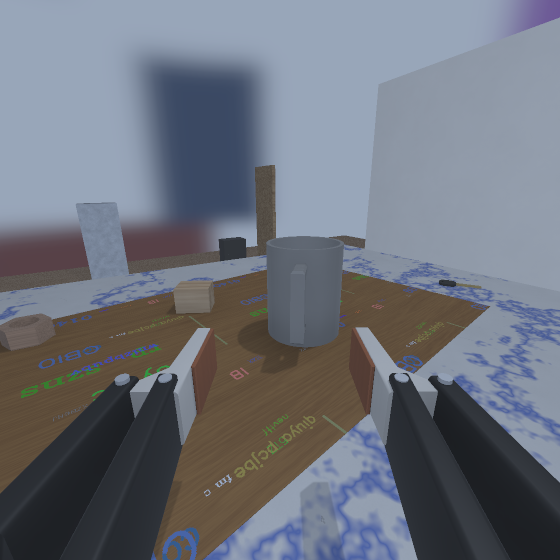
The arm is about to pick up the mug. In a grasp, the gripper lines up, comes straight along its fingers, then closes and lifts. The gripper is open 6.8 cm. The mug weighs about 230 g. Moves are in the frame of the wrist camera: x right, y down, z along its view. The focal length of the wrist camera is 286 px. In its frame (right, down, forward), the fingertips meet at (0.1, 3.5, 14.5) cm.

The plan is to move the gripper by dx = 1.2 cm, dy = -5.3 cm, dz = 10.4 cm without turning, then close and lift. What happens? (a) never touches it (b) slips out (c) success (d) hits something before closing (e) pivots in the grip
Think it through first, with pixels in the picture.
Open fingertips: (256, 258) and (334, 258)
Their height above the table: 9.2 cm
Way in: clear.
The fingers overlap it by 2.0 cm from their tips.
Width at the pads: 1.4 cm
Once gripped, the pads press on it head-on.
Weight: about 230 g
Center of mass: (303, 295)
The pads can hold that.
Answer: c

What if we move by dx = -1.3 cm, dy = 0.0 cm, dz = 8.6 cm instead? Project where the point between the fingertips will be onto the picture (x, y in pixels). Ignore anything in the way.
(265, 322)

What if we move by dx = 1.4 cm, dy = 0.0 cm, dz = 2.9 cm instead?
(305, 337)

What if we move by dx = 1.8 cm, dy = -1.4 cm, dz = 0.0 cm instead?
(317, 321)

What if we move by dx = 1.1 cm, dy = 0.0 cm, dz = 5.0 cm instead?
(298, 330)
